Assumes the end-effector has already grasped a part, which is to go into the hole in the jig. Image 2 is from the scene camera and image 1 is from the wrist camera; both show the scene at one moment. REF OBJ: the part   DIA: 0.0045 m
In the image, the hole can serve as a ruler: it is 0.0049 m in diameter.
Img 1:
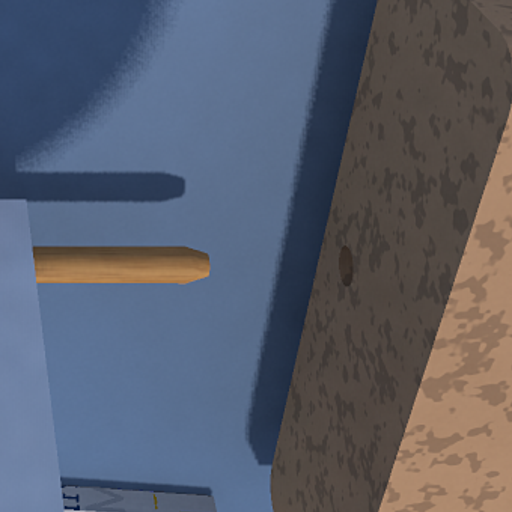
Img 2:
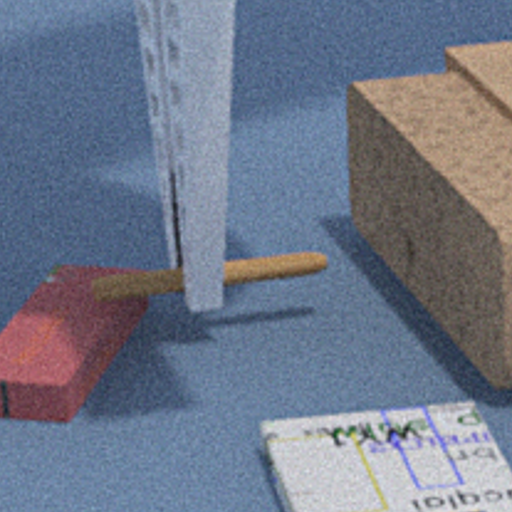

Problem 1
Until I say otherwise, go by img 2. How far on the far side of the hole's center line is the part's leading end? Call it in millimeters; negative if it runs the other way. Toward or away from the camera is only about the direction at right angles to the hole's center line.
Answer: 0.2
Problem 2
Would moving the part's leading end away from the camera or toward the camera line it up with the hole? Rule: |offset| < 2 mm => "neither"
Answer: neither
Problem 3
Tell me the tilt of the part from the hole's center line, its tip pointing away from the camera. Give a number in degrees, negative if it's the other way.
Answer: -0.1
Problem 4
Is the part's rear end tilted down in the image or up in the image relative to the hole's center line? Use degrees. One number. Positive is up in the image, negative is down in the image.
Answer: 0.0
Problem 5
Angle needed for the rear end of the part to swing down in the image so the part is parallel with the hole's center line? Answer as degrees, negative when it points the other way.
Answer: 0.0
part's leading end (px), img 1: [207, 264]
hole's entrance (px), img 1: [346, 266]
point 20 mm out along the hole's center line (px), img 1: [180, 266]
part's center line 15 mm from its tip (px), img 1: [83, 264]
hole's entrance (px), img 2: [410, 251]
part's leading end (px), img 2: [325, 261]
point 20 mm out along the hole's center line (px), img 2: [309, 264]
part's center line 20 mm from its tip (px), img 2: [221, 274]
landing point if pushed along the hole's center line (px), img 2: [410, 251]
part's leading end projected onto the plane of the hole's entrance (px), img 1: [346, 264]
